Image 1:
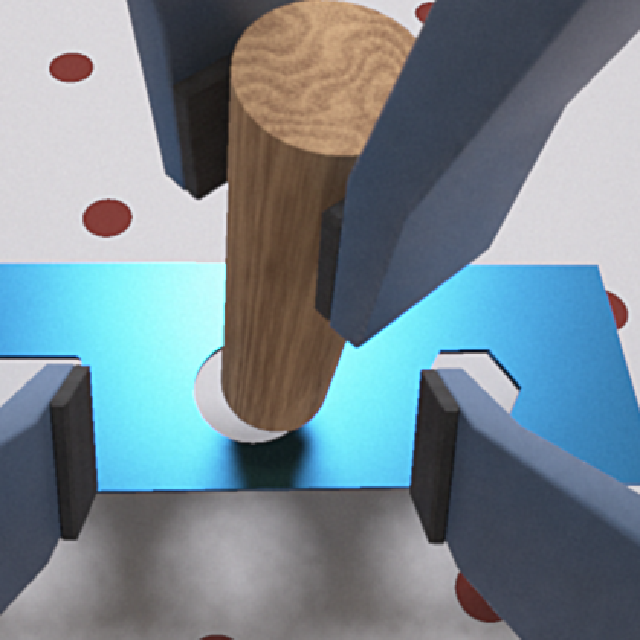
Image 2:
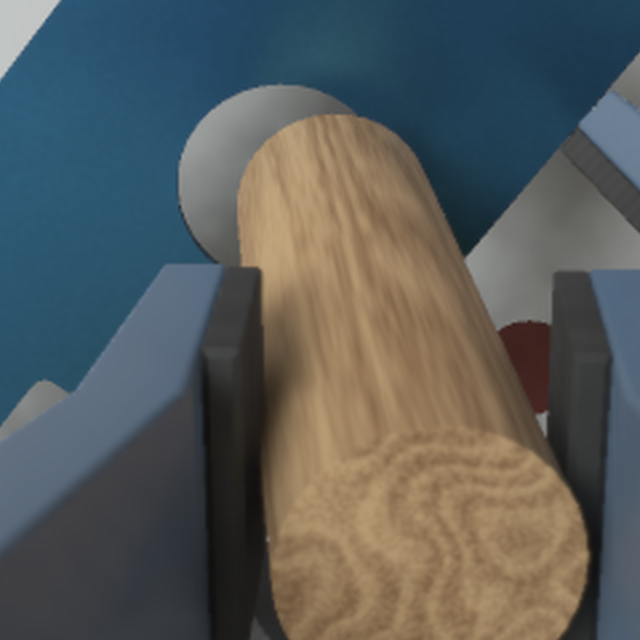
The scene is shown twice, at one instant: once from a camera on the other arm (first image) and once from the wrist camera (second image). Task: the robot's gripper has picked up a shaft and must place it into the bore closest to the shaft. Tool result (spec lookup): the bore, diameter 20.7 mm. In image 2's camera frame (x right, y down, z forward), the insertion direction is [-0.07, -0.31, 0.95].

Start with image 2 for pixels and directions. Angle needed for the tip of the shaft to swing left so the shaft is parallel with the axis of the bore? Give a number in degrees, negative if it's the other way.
-4
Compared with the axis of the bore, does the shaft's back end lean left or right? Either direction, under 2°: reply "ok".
Right
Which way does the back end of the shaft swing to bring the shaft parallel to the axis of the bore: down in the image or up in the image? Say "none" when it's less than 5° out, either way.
none
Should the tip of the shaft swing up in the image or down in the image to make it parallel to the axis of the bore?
Down
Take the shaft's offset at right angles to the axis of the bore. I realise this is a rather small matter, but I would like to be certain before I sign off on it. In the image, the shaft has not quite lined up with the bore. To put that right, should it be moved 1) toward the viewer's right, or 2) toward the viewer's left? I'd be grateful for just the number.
2
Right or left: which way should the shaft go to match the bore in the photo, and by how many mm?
Left, 4.8 mm
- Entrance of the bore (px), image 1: [251, 388]
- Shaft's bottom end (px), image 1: [275, 381]
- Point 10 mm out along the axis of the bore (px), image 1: [253, 361]
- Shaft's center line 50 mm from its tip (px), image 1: [311, 194]
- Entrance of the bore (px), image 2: [283, 189]
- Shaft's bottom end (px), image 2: [334, 208]
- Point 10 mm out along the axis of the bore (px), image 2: [282, 216]
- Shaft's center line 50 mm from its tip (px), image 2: [396, 440]
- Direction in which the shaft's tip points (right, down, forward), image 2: [-0.13, -0.35, 0.93]
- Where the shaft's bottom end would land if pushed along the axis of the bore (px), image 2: [332, 182]
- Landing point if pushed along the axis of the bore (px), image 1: [271, 405]
